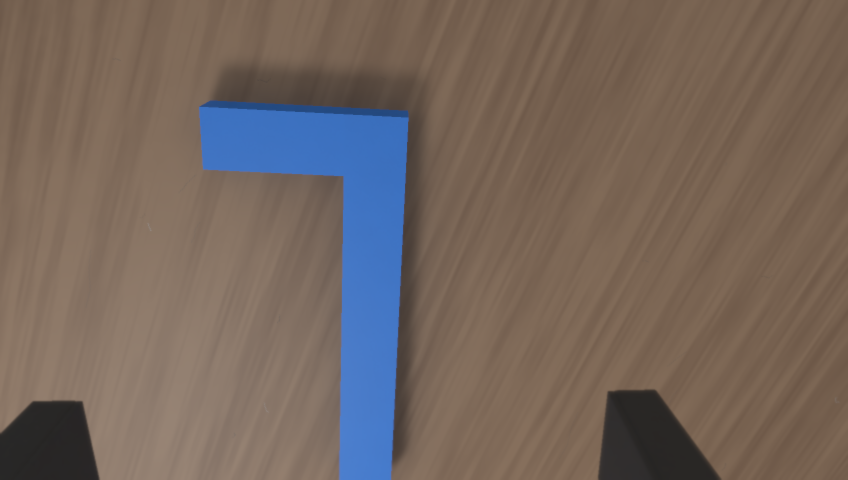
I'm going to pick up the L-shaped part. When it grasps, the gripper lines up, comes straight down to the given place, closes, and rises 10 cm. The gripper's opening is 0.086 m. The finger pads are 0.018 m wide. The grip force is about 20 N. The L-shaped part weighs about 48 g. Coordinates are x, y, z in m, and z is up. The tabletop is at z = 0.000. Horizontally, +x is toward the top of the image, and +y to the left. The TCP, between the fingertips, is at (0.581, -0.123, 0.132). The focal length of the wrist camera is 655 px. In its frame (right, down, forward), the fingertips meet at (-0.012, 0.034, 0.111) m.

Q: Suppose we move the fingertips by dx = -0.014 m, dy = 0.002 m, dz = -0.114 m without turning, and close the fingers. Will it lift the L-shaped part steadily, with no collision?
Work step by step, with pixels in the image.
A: Open fingertips: (243, 261) and (497, 257)
Their height above the table: 0.019 m
Way in: clear.
Between the pads: nothing. They close 0.005 m short of it.
Answer: No

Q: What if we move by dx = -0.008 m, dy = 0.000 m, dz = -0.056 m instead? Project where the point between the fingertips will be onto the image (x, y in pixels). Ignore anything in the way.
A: (368, 325)

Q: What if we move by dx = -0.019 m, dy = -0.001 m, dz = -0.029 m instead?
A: (366, 429)
